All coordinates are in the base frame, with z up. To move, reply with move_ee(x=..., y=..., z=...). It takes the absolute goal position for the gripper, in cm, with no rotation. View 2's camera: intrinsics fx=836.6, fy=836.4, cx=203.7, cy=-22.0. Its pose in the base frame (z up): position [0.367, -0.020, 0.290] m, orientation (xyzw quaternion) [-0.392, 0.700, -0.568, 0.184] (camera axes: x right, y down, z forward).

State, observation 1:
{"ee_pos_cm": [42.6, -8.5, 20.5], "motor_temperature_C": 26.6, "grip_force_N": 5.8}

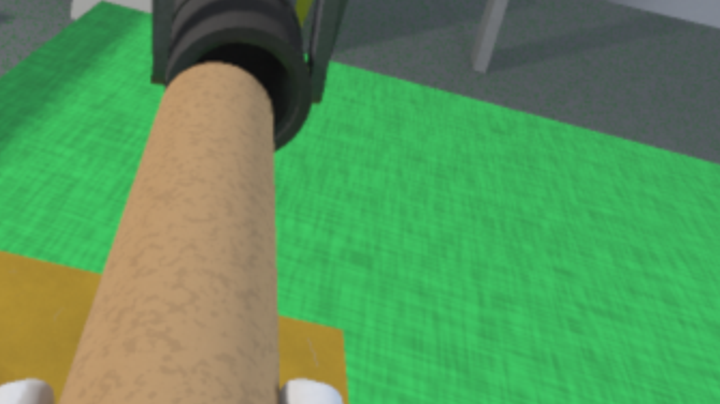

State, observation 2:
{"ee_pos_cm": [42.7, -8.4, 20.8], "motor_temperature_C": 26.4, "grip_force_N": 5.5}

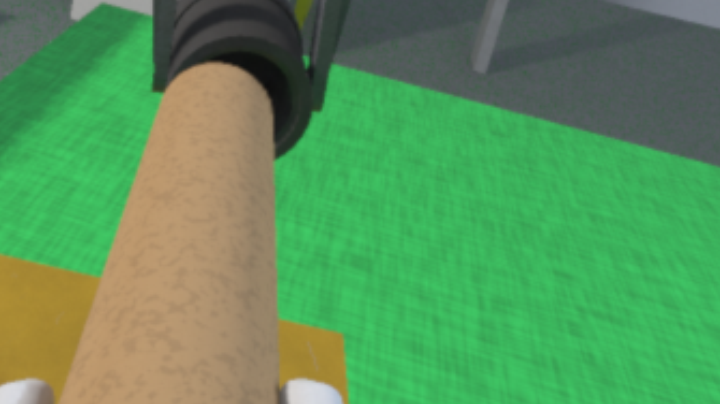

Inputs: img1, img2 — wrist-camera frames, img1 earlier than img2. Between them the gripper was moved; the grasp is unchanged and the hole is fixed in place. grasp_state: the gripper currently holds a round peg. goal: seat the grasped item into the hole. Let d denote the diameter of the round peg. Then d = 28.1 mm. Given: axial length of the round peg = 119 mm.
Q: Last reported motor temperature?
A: 26.4 C
